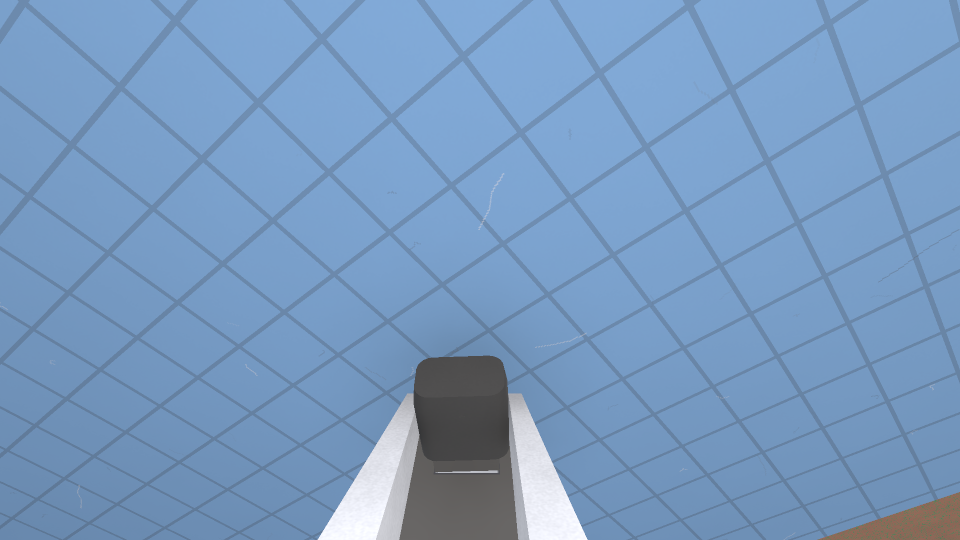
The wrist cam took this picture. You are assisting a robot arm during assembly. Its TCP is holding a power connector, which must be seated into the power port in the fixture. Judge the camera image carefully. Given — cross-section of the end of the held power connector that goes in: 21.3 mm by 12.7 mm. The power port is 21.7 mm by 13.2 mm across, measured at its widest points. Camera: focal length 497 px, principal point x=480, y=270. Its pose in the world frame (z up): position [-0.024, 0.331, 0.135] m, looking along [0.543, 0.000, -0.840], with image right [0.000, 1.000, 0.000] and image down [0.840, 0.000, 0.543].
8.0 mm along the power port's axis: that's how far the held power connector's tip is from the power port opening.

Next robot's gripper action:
Tilt the power connector's tail end 3° right and 3° away from the camera, pivoting on its tip. Move the power connector 5.0 mm away from the camera. Then slide it straight in.

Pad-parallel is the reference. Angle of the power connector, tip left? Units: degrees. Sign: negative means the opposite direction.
-3

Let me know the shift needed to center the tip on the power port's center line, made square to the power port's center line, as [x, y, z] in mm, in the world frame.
[0.0, -0.3, -5.0]

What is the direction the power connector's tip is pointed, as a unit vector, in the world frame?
[1.00, 0.05, -0.05]

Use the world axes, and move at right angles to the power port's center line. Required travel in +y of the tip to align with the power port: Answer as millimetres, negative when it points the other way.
-0.3
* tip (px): x=467, y=454
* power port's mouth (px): x=467, y=456
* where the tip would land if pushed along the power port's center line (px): x=468, y=469
